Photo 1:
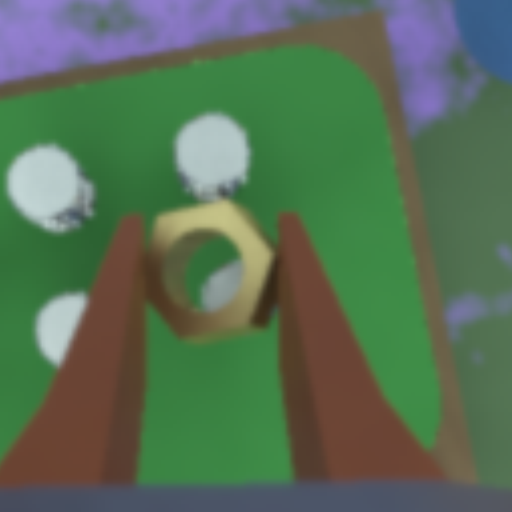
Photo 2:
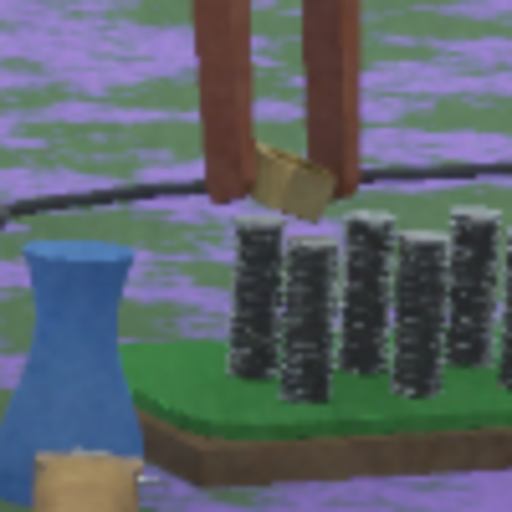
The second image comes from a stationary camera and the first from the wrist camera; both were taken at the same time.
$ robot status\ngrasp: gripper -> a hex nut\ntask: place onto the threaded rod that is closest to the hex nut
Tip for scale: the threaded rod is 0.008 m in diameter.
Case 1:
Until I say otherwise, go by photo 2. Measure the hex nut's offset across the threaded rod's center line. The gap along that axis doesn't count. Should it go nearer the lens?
No
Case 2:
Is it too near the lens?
Yes
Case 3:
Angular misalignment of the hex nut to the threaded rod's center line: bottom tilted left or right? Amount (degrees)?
Left, 19°
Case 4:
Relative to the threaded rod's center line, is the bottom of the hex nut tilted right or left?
Left
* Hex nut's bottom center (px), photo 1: (224, 277)
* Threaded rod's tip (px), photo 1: (240, 298)
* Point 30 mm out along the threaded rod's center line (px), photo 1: (245, 292)
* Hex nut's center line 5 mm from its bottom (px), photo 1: (208, 271)
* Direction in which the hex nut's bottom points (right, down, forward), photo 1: [0.32, 0.13, 0.94]
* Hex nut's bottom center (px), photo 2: (277, 204)
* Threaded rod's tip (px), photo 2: (260, 219)
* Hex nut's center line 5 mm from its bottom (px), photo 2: (290, 172)
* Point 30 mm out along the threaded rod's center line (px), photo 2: (271, 12)
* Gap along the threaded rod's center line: 2.5 mm
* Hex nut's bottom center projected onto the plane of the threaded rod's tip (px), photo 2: (276, 221)
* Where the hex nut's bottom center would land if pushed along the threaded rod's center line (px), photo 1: (224, 278)
